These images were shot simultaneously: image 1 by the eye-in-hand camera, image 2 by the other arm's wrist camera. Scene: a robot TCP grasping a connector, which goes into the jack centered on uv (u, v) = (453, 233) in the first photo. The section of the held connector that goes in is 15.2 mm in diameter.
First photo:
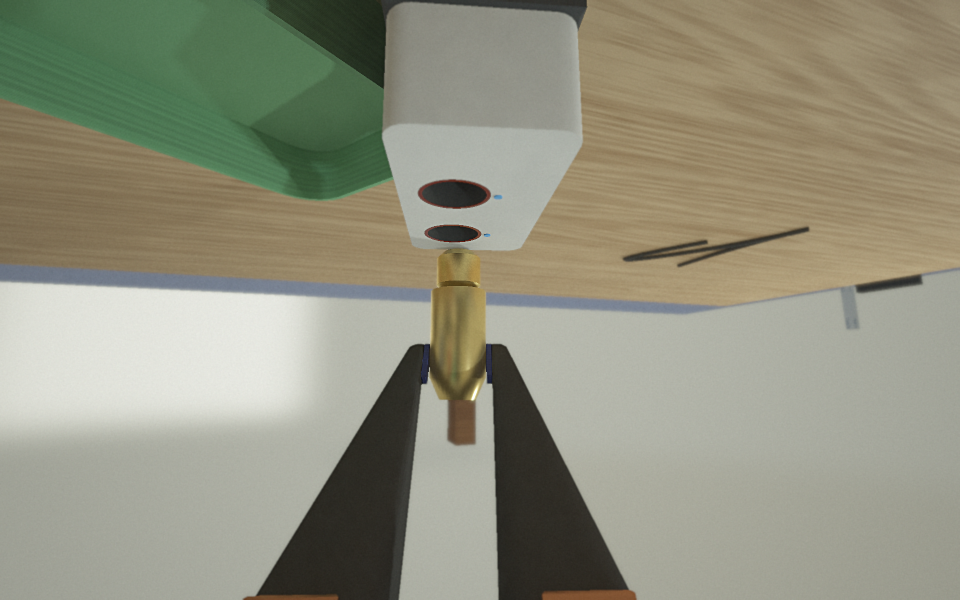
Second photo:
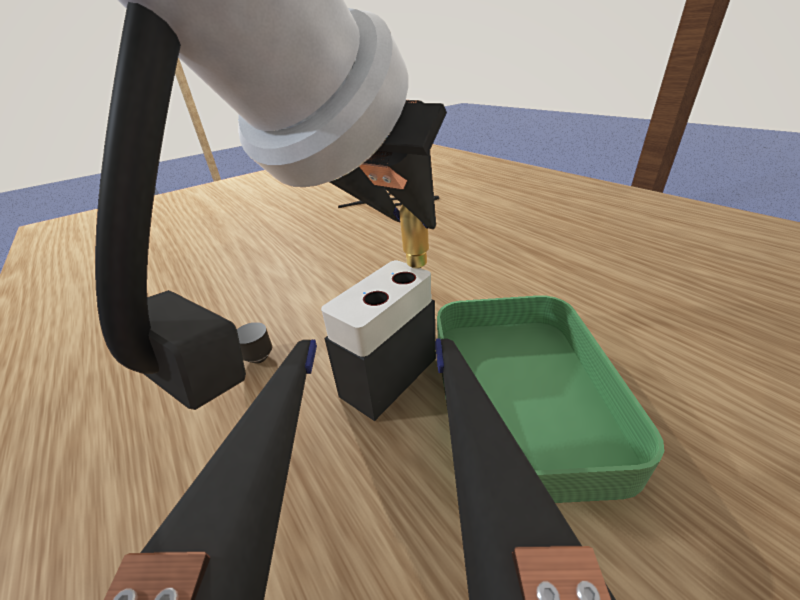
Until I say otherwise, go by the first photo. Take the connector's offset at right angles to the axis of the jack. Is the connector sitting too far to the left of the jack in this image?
No

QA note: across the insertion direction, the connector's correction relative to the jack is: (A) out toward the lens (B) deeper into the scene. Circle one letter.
A

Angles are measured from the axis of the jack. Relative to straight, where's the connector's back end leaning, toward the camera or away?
It's leaning toward the camera.

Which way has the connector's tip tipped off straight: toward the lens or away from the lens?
Away from the lens, by 2.2°.
